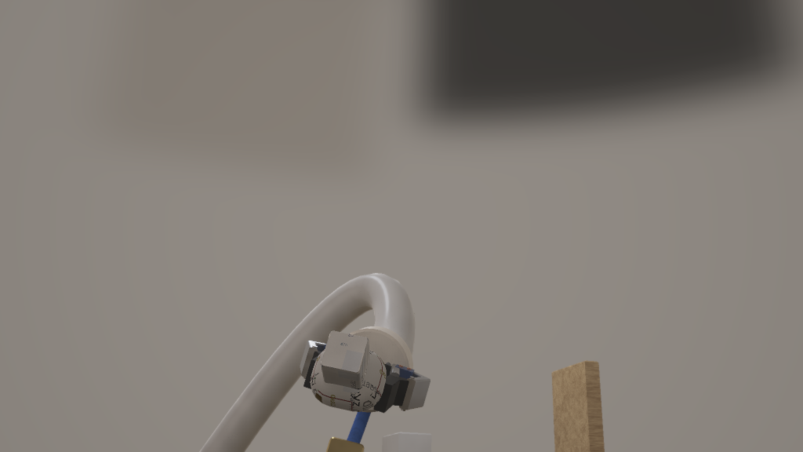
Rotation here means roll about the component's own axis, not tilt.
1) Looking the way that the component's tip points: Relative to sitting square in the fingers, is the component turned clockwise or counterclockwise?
clockwise
